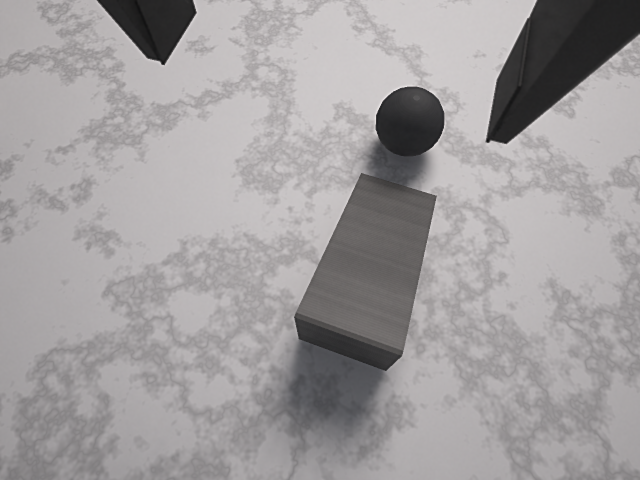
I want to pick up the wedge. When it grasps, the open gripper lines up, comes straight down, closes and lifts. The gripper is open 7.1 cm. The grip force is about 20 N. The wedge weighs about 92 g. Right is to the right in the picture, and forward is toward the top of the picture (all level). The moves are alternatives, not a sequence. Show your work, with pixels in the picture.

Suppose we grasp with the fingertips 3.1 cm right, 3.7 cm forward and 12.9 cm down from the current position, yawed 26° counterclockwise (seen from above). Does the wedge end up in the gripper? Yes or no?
Open fingertips: (316, 216) and (446, 199)
Their height above the table: 0.9 cm
Way in: clear.
The fingers overlap it by 1.0 cm from their tips.
They meet a corner or a slope.
That's too steep for friction to hold.
Answer: No

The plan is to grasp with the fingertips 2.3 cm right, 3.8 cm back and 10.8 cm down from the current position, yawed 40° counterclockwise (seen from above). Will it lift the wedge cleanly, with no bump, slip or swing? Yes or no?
Open fingertips: (300, 376) and (455, 309)
Their height above the table: 3.1 cm
Way in: clear.
The fingers overlap it by 1.2 cm from their tips.
They meet a corner or a slope.
That's too steep for friction to hold.
Answer: No

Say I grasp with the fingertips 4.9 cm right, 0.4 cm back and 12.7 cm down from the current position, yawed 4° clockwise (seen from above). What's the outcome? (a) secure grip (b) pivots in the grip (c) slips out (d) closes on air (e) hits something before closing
Open fingertips: (356, 255) and (496, 306)
Their height above the table: 1.1 cm
Way in: a finger hits the wedge at (352, 257).
Answer: e

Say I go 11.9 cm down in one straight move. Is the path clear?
Path of the gripper's tip: (329, 72) to (323, 266)
Height above the table: 13.8 cm to 1.9 cm
After 10.6 cm, a finger hits the wedge at (398, 295).
Answer: No

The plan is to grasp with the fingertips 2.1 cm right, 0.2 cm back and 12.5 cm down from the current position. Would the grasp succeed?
Open fingertips: (297, 254) and (439, 295)
Their height above the table: 1.4 cm
Way in: clear.
The fingers overlap it by 1.9 cm from their tips.
Width at the pads: 4.4 cm
Once gripped, the pads press on it head-on.
Weight: about 92 g
Center of mass: (366, 279), 0.2 cm horizontally from the middle of where it's gripped
The pads can hold that.
Answer: Yes
